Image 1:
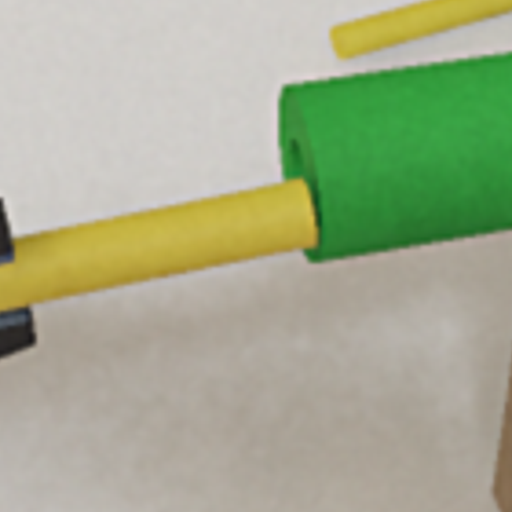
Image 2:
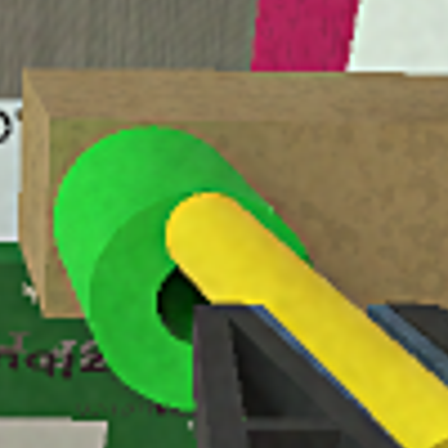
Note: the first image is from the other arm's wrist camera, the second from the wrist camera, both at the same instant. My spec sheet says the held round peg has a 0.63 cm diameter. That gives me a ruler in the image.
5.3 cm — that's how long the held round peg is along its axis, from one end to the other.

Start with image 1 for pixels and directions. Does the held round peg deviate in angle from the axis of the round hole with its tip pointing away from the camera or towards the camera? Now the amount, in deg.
4 degrees towards
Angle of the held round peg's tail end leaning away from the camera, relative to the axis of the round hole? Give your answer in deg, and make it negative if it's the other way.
4
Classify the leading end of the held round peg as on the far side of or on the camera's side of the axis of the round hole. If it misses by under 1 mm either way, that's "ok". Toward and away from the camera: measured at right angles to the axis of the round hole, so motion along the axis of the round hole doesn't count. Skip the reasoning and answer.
camera's side
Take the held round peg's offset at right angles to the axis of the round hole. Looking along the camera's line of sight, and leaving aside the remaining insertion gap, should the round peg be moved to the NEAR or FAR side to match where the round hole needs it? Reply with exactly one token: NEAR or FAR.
FAR
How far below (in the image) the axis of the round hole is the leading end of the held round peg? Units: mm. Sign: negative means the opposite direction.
3.6
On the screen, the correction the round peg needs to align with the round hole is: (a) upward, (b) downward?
(a) upward
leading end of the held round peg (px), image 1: [308, 212]
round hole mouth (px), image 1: [298, 174]
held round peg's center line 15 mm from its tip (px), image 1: [145, 245]
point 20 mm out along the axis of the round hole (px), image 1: [85, 207]
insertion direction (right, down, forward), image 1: [0.98, -0.16, 0.10]
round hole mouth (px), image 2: [202, 302]
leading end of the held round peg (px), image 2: [208, 234]
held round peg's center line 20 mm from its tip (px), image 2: [283, 309]
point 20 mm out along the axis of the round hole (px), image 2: [253, 379]
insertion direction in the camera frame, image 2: [0.08, -0.16, 0.98]
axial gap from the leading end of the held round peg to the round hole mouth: 0.4 mm
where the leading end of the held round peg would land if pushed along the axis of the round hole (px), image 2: [207, 233]
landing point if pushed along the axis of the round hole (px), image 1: [312, 211]
